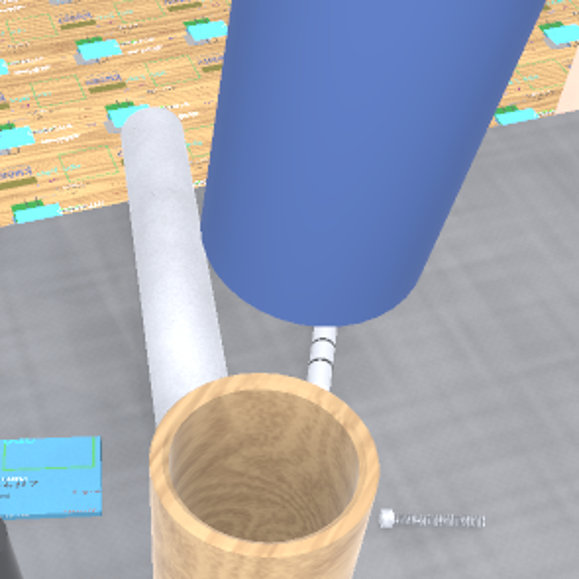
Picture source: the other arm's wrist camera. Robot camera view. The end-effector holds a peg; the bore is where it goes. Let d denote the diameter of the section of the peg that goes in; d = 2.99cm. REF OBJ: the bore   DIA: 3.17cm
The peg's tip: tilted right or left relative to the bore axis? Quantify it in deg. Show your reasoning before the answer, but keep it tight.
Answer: Tip at (310, 243)
30 mm back along its center line: (365, 55)
If it were straight, that would be at (341, 28)
The difference has a component of 26.9 px right
At about 9.38 px/mm, that's 26.9 / 9.38 = 2.9 mm
Its rear end leans asin(2.9 / 30) = 6° that way, so its tip points left
Final answer: Left, 6 deg
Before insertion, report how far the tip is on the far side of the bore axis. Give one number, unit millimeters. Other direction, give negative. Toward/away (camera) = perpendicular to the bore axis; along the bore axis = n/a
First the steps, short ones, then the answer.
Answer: Tip at (310, 243), bore at (264, 457)
Gap along the axis ≈ 42.0 mm
Pushed straight in, it lands at (282, 438)
Its miss has a component of 21.1 px farther from the camera
Scale that way ≈ 4.75 px/mm
Offset = 21.1 / 4.75 = 4.4 mm
Final answer: 4.4
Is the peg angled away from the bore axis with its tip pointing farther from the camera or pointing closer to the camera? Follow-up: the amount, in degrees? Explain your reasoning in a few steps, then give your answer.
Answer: If it were straight, the peg would be seen about 49° from end-on
It's seen about 42° from end-on
Its rear end leans 49 - 42 = 7° closer to the camera, so its tip points farther from the camera
Final answer: Farther, 7 deg
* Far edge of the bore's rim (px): (274, 386)
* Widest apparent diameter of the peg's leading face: 194 px
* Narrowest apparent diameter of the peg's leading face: 149 px
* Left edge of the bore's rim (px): (169, 445)
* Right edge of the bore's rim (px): (360, 470)
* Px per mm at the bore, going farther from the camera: 4.8
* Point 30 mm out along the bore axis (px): (279, 329)
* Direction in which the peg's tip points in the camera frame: [-0.07, 0.44, 0.89]
